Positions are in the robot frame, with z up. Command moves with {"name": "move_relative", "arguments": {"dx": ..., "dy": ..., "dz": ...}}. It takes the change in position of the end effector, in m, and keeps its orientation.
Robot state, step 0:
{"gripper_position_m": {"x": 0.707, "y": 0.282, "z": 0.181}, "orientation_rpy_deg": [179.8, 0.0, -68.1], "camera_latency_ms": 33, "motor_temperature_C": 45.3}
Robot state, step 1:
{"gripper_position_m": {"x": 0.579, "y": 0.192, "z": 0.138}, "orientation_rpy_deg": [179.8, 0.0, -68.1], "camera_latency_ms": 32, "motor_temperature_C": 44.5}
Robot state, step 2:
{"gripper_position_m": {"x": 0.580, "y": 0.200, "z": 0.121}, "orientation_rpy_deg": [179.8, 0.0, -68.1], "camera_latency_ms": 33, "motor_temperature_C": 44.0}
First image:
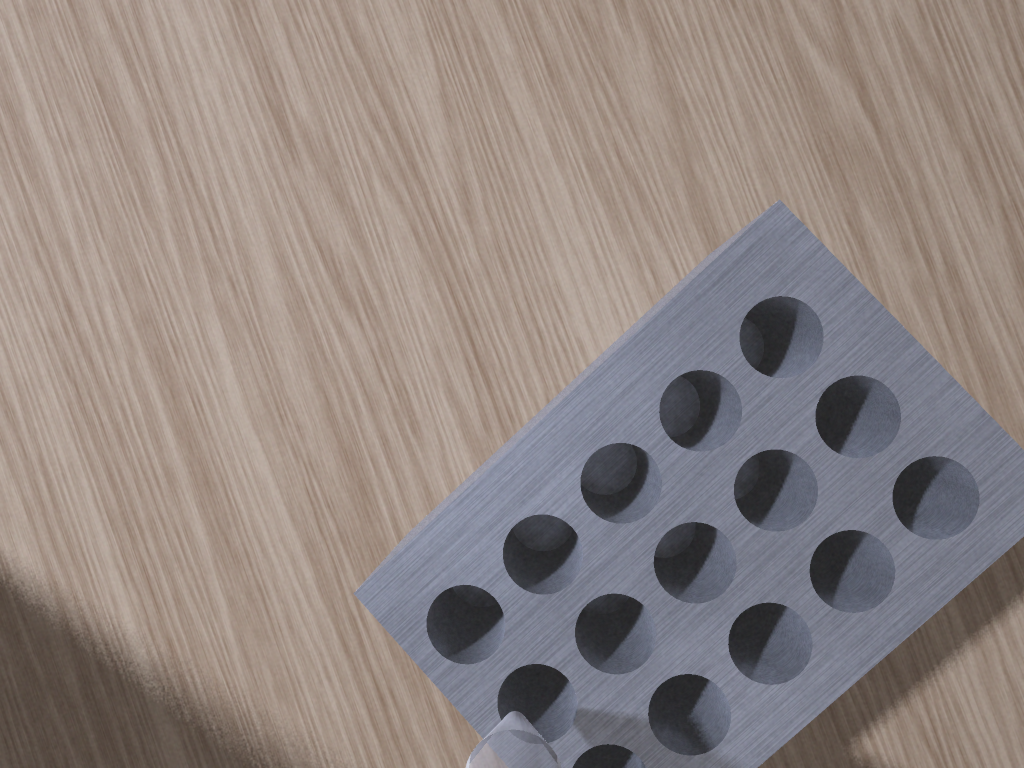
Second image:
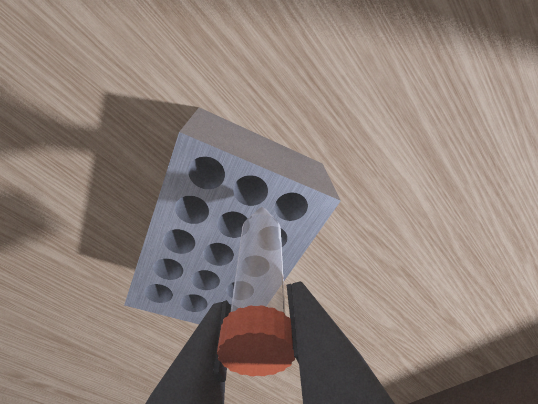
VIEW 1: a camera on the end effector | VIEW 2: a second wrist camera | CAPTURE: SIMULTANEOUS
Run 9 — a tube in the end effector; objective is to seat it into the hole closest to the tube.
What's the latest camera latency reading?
33 ms
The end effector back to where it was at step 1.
{"name": "move_relative", "arguments": {"dx": -0.001, "dy": -0.008, "dz": 0.017}}
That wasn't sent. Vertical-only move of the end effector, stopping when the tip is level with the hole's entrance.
{"name": "move_relative", "arguments": {"dx": 0.000, "dy": 0.000, "dz": -0.016}}
